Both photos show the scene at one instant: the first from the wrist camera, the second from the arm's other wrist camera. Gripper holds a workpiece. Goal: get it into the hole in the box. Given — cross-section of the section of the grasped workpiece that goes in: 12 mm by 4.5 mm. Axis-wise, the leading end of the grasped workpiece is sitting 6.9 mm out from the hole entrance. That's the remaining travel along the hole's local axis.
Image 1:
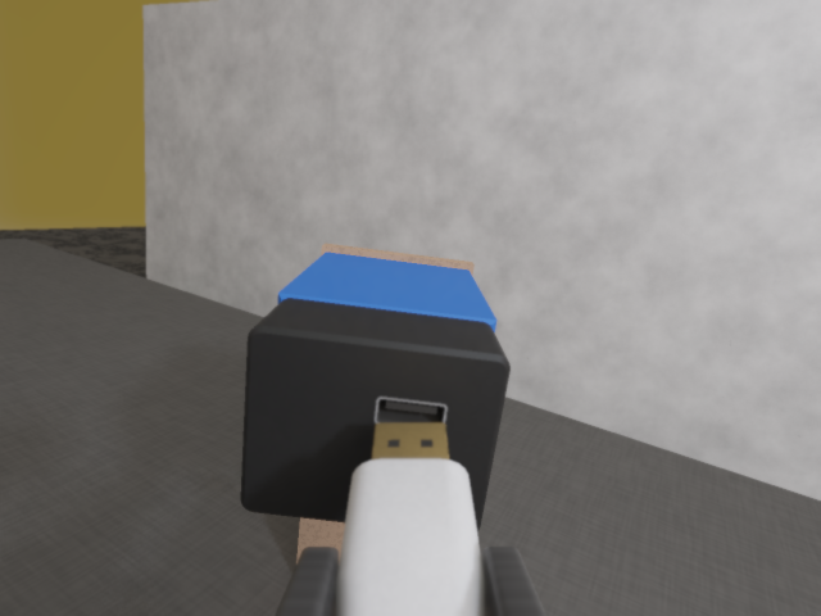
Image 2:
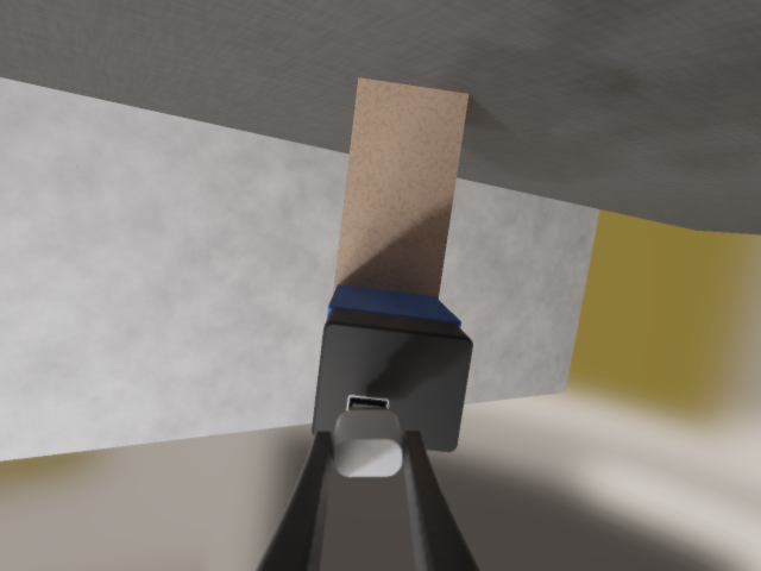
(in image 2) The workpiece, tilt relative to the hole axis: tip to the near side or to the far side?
Far side
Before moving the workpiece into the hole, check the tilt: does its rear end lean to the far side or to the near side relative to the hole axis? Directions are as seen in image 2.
Near side
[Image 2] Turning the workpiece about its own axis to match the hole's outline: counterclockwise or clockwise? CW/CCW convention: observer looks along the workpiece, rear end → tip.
Clockwise
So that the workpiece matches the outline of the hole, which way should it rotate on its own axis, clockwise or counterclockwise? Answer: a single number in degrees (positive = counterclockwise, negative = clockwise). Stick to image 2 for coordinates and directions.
-7
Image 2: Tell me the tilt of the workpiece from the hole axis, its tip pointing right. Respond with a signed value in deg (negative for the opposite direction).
0
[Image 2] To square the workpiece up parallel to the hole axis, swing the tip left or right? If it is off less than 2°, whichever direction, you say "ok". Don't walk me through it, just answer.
ok
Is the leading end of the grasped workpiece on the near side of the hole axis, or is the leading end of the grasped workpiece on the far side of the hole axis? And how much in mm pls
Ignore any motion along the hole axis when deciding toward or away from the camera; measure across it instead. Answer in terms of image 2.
0 mm
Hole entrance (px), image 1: (410, 414)
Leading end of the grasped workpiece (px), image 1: (410, 433)
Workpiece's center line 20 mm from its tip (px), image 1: (410, 524)
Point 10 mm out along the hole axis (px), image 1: (410, 442)
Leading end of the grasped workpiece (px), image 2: (368, 414)
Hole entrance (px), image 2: (367, 405)
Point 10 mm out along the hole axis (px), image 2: (368, 418)
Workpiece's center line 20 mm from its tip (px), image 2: (367, 435)
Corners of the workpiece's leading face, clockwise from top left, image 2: (348, 407), (387, 406), (387, 421), (348, 421)
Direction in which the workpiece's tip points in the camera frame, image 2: [-0.03, 0.00, 1.00]
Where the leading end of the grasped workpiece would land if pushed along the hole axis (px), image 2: (367, 405)
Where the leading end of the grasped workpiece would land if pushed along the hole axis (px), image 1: (410, 414)
